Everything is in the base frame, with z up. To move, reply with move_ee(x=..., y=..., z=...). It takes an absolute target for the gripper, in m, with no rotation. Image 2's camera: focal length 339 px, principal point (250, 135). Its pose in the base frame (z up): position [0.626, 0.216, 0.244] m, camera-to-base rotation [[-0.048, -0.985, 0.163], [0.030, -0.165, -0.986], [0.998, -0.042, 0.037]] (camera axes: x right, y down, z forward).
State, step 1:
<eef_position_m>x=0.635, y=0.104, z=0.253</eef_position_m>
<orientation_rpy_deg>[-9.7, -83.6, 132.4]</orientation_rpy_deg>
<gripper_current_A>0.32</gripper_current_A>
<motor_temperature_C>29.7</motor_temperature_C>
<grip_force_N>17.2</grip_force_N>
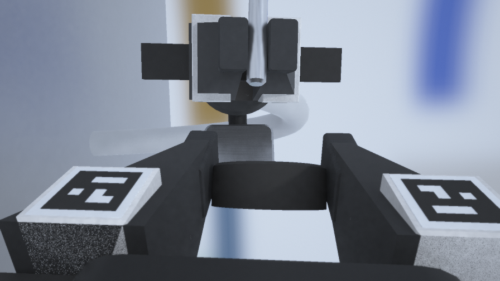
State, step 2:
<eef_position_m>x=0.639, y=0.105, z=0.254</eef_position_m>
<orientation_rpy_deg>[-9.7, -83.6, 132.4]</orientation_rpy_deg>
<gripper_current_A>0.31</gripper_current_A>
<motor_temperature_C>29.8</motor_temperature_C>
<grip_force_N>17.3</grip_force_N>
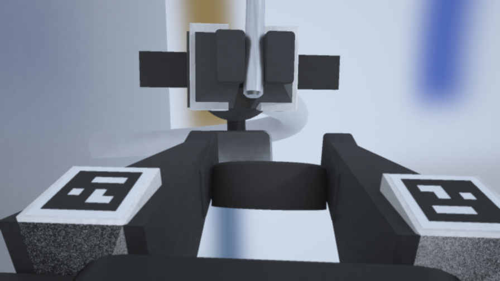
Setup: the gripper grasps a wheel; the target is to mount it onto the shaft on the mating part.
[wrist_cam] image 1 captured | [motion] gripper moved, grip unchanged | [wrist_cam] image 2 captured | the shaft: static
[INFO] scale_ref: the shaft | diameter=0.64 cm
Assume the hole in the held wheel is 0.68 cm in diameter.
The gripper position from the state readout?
x=0.639, y=0.105, z=0.254
